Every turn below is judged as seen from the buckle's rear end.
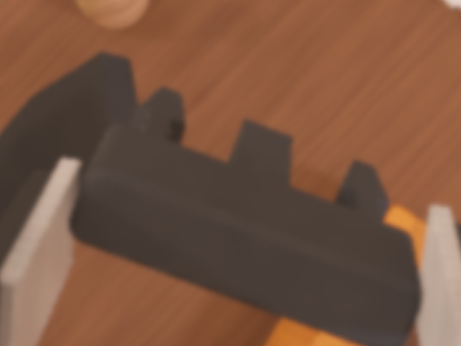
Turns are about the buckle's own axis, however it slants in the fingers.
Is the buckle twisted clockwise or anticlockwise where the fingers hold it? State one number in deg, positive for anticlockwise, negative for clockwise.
-14
